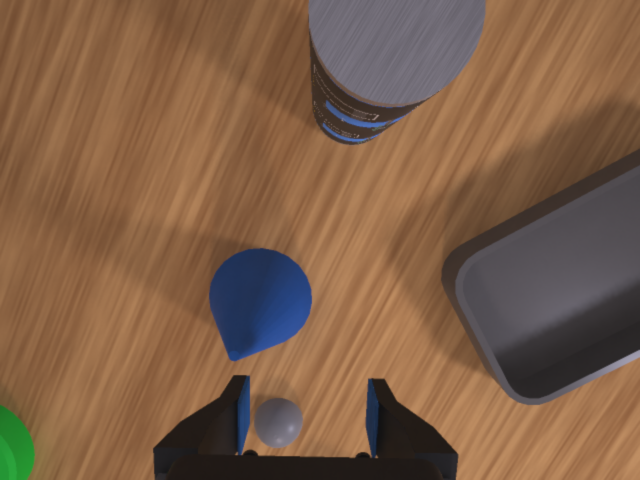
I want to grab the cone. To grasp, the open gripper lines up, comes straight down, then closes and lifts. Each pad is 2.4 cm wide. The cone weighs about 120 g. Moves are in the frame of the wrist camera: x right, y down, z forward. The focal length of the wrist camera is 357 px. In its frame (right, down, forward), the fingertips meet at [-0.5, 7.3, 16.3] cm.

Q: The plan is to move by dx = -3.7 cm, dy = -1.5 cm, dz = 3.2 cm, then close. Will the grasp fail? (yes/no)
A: no
